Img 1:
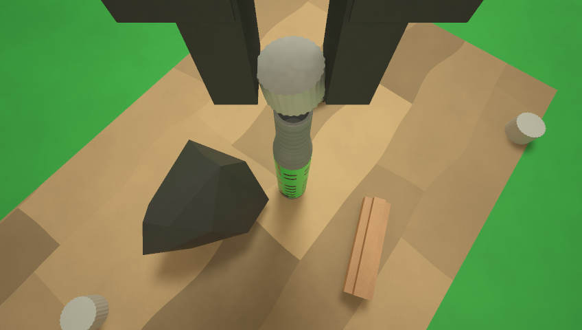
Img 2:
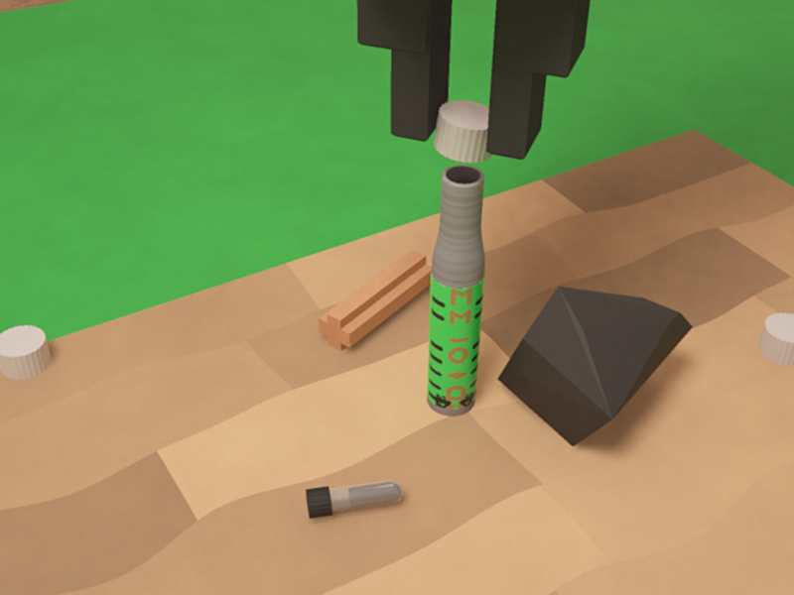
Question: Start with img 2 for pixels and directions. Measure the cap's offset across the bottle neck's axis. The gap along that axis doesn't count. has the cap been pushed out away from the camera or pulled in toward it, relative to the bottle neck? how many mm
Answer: pulled in toward the camera, 0.6 mm
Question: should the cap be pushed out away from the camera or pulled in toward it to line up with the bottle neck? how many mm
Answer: pushed out away from the camera, 0.6 mm
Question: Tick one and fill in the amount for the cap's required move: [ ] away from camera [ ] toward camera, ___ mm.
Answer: Away from camera, 0.6 mm
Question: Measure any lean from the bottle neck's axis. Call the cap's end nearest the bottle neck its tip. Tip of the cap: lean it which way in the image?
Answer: Right
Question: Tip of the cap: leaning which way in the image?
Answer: Left
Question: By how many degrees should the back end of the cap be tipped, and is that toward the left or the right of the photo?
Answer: 7°, toward the left.
